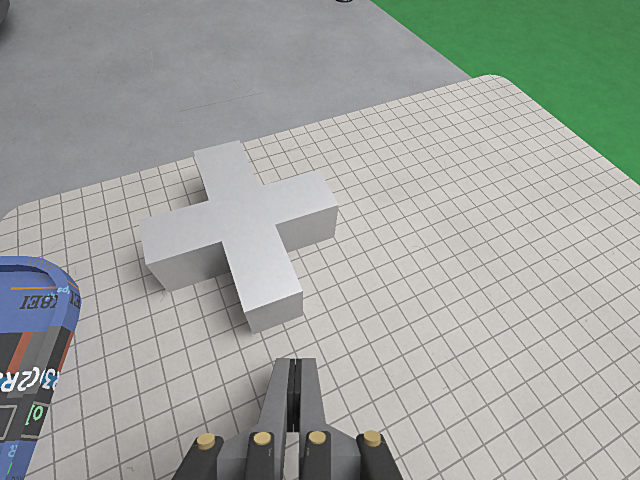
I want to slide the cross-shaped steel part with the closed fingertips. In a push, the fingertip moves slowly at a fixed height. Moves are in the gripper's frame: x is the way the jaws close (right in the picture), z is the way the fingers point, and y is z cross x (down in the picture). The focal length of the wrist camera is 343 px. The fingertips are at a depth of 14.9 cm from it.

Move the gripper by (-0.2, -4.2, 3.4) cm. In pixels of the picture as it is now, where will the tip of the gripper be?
(293, 265)

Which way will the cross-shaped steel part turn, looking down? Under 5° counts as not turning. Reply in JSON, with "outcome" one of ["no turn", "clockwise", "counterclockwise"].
{"outcome": "counterclockwise"}

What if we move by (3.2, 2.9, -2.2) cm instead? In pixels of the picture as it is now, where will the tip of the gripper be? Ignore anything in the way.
(376, 476)

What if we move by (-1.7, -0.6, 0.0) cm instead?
(257, 362)

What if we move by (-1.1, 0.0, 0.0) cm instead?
(271, 375)

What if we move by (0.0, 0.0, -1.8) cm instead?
(294, 399)

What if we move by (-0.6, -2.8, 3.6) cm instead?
(285, 291)
